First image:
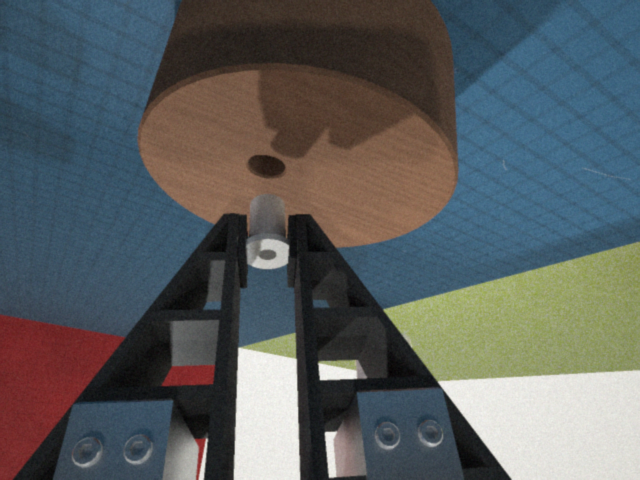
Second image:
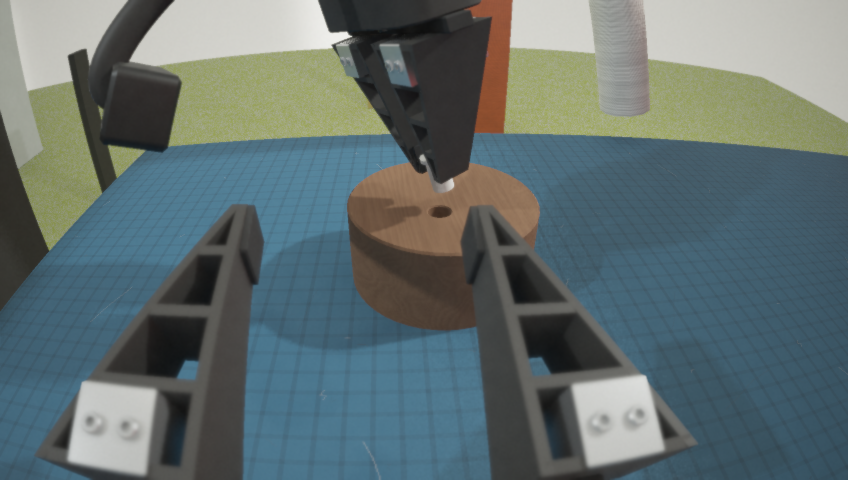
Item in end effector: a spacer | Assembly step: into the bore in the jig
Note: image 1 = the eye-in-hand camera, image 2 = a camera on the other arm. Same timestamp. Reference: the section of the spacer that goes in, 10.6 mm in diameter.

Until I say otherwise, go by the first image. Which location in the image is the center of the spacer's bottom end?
[267, 205]

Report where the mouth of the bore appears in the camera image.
[266, 167]

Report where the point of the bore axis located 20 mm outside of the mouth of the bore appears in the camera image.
[256, 224]

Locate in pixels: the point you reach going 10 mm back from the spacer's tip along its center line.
[267, 231]

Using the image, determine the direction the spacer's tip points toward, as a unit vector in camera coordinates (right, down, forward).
[-0.07, -0.79, 0.61]

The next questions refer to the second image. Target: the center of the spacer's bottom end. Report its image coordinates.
[443, 187]

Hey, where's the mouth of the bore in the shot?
[439, 211]

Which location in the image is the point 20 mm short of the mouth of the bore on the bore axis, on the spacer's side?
[440, 175]

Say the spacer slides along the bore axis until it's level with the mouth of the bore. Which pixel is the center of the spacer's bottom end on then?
[442, 207]

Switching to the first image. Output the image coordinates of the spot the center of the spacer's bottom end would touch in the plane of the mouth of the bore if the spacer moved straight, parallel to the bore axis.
[272, 174]

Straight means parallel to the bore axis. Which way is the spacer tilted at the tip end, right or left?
Left

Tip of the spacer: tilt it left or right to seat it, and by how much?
Right by 7°

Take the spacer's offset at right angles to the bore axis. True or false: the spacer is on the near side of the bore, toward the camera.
False

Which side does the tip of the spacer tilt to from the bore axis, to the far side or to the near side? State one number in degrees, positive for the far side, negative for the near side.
15

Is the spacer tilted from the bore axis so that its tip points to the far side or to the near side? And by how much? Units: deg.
15° to the far side
